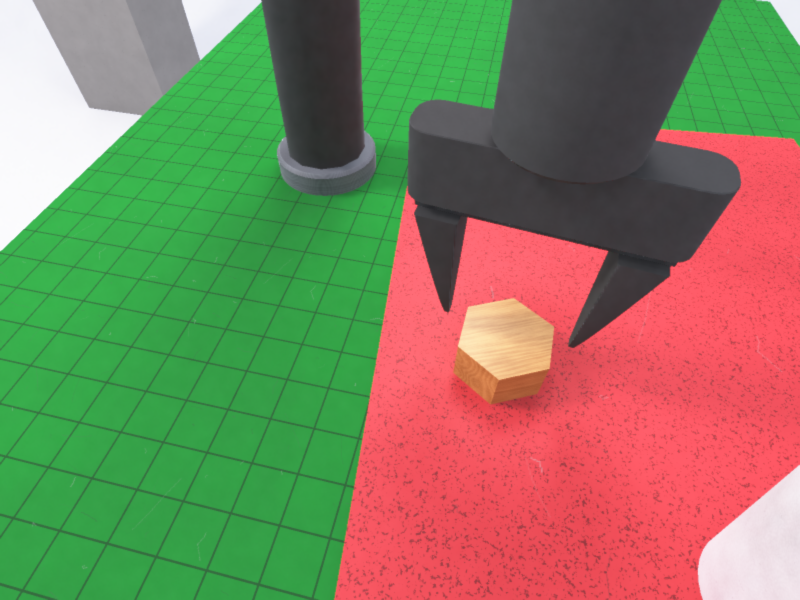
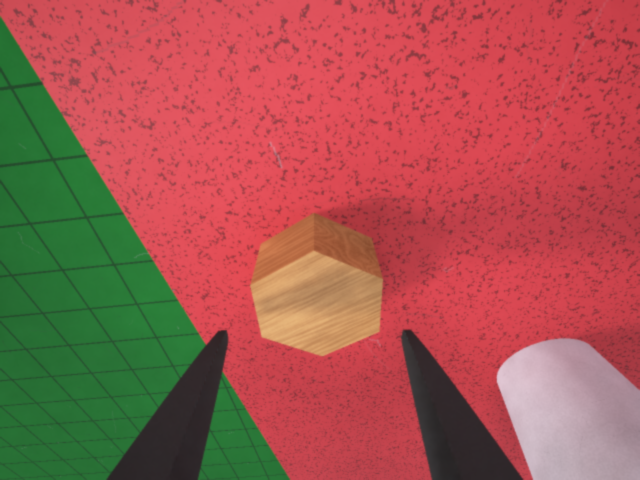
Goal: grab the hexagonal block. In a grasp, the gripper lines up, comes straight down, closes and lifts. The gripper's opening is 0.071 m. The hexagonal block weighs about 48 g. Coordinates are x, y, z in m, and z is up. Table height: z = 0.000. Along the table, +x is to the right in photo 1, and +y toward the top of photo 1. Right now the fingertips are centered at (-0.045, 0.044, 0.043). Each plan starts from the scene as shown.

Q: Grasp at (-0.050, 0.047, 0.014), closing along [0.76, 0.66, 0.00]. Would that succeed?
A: Yes.

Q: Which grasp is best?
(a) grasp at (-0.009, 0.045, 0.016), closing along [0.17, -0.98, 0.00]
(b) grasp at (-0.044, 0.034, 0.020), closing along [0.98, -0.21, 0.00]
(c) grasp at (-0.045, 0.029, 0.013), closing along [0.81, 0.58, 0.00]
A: (b)

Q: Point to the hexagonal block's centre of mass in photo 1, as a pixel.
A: (502, 350)

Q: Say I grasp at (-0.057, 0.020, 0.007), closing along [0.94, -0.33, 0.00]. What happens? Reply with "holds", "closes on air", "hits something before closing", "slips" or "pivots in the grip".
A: slips

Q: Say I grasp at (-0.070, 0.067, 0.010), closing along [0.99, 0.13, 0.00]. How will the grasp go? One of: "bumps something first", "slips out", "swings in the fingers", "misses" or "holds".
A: bumps something first

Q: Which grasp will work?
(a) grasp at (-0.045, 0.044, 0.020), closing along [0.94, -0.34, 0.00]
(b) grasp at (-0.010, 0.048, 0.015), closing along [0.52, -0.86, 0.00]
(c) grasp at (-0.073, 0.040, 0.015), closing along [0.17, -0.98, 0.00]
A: (a)
